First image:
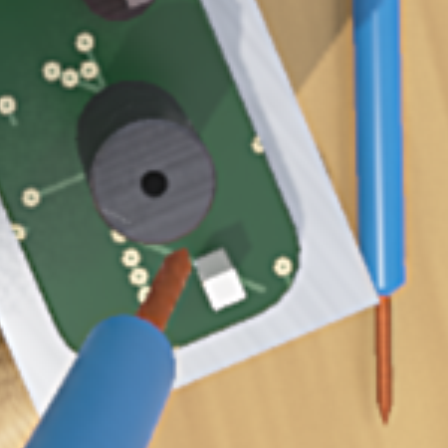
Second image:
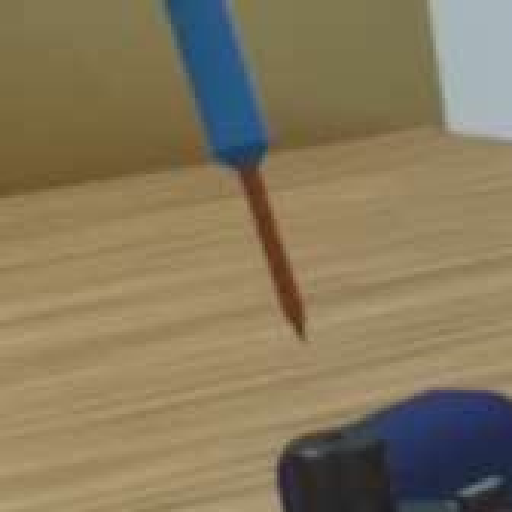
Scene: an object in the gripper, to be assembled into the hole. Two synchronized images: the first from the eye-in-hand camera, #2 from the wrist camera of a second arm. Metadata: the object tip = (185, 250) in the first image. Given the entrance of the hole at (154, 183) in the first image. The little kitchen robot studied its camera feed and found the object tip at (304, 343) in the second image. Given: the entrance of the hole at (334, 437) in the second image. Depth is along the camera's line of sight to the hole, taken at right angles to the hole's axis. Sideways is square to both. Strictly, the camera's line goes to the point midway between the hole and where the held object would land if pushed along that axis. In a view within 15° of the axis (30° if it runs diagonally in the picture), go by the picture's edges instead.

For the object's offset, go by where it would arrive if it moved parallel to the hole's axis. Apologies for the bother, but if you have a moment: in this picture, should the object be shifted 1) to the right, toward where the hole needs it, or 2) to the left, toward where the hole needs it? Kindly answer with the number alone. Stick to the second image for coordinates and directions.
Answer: 1

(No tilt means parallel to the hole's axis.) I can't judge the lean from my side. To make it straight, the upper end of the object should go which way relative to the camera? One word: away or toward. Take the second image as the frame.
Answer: toward

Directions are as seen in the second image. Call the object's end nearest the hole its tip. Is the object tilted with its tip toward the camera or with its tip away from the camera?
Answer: It's tilted 18° with its tip toward the camera.

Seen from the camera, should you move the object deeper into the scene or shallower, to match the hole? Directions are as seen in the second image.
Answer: Deeper

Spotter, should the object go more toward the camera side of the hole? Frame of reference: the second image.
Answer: No

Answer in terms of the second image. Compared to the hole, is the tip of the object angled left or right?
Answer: Right.

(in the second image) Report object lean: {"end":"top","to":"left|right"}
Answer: {"end":"top","to":"left"}

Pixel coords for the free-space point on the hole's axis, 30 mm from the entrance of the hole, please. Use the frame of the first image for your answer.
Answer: (223, 334)

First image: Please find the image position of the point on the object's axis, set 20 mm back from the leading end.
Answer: (130, 360)

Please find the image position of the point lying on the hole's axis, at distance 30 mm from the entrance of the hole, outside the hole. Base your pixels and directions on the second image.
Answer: (281, 148)

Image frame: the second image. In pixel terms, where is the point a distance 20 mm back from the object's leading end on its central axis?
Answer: (242, 153)

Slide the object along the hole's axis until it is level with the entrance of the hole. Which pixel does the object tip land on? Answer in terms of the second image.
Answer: (322, 442)

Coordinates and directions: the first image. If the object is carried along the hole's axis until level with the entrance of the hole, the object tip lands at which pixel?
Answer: (163, 204)

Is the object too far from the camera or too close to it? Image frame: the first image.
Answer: Too far from the camera, by 2.0 mm.

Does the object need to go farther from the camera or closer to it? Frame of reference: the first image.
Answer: Closer to the camera, by 2.0 mm.
